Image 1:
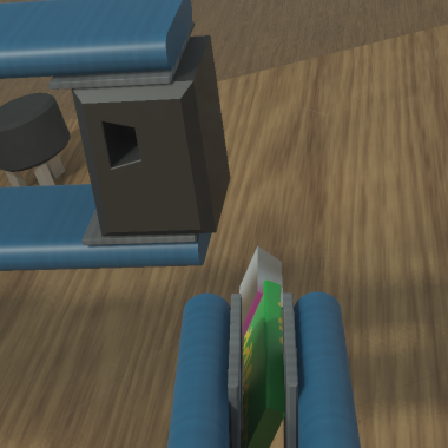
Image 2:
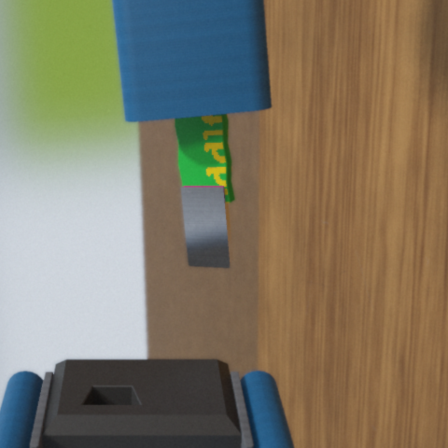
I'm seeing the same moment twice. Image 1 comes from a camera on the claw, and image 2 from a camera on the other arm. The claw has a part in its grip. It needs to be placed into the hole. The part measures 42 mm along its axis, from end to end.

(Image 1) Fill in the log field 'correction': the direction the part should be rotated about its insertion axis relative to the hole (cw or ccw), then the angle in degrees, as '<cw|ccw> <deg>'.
ccw 27
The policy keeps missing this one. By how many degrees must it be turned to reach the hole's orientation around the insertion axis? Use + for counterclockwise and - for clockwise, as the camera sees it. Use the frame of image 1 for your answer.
27°
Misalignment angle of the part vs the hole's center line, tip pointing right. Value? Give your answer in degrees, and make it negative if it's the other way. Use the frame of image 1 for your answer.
-4
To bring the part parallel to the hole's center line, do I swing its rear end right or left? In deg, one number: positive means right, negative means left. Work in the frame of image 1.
-4
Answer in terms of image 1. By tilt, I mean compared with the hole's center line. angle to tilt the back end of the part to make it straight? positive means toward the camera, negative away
-8°
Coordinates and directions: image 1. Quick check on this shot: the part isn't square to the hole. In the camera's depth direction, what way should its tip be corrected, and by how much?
Toward the camera, 8°
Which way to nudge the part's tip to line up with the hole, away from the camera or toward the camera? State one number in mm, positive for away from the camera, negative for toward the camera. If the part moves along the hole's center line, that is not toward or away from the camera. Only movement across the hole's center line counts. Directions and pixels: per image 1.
-7.4
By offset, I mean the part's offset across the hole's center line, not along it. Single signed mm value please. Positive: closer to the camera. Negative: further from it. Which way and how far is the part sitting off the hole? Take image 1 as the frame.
-7.4
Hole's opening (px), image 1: (122, 144)
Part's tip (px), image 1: (261, 270)
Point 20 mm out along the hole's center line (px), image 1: (92, 209)
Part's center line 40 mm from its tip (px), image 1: (263, 426)
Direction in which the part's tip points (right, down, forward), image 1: [-0.01, -0.35, 0.94]
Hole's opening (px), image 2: (112, 395)
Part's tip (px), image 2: (214, 263)
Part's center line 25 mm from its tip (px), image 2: (201, 123)
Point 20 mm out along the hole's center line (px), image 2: (110, 277)
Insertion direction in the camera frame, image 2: [0.00, 0.95, 0.31]
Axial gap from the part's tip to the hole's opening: 12.2 mm
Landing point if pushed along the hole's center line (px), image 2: (212, 325)
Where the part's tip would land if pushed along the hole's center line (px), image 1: (269, 228)
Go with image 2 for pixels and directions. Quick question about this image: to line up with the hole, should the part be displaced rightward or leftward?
It should be displaced leftward.
